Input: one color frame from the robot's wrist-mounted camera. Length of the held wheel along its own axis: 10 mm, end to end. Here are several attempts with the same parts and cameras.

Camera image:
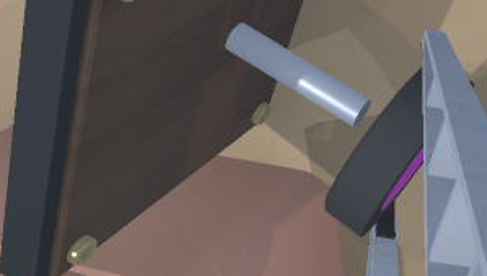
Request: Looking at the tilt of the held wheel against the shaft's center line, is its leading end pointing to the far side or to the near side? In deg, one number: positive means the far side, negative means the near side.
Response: -3.4
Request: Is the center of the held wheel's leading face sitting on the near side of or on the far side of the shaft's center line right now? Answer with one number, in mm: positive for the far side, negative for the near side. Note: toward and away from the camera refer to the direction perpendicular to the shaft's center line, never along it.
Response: -1
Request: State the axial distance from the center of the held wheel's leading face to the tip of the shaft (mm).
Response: 6 mm

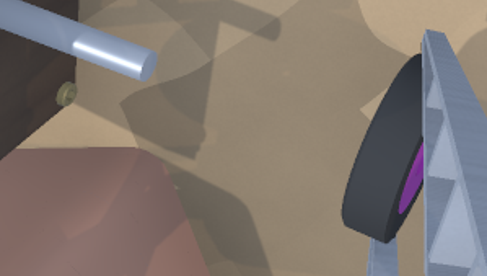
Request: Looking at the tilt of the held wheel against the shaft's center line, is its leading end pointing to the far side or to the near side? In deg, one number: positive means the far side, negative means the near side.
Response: +5.0
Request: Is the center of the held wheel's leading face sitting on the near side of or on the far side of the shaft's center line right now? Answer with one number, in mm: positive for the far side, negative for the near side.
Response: +1
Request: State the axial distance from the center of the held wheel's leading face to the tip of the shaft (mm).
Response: 51 mm

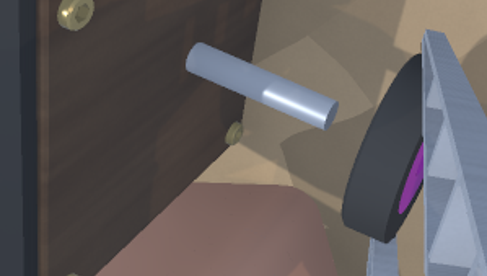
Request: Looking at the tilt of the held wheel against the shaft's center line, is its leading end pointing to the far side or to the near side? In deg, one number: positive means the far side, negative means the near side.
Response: 0.0
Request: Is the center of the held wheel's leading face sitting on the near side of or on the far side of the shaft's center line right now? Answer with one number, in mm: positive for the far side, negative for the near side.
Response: 0
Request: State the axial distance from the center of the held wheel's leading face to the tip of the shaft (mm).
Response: 12 mm

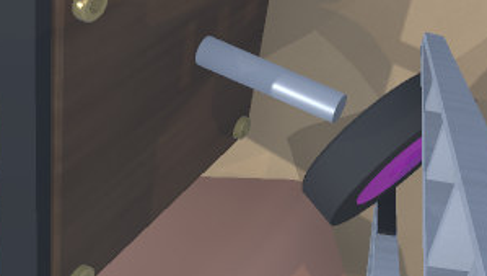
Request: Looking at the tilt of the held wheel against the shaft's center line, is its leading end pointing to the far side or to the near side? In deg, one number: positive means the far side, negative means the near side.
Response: +2.4
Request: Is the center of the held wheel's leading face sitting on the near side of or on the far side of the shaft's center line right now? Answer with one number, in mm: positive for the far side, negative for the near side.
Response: -1
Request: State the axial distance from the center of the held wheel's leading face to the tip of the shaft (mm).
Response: 9 mm
